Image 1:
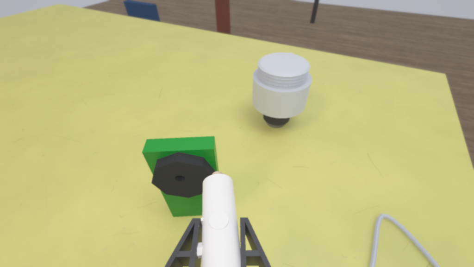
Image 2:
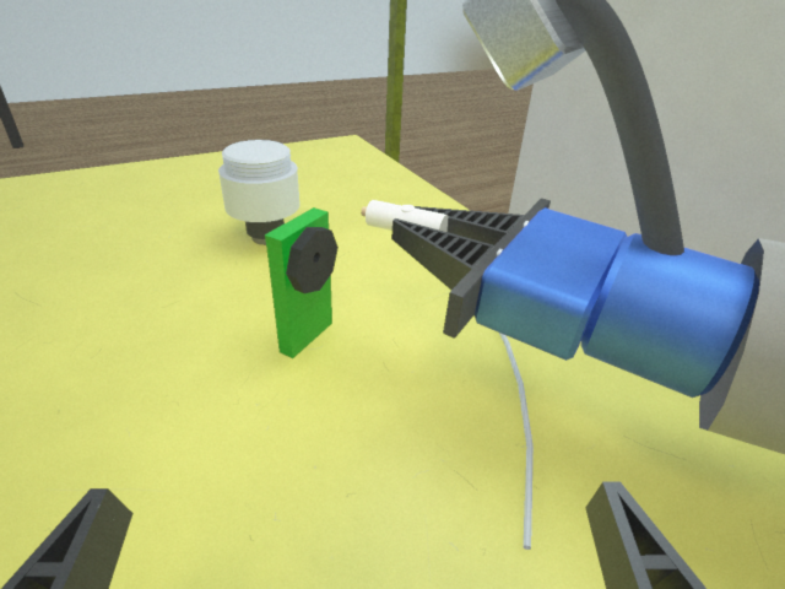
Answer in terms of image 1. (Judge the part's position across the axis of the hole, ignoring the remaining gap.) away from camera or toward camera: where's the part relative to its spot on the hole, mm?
toward camera, 26.0 mm
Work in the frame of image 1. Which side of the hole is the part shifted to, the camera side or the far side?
The camera side, 26.0 mm.
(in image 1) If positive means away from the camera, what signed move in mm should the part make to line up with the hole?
+26.0 mm
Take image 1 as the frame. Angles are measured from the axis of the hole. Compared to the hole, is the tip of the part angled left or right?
Left.
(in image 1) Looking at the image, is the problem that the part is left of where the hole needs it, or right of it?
It's right of it.
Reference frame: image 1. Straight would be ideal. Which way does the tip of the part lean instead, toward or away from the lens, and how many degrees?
Away from the lens, 3°
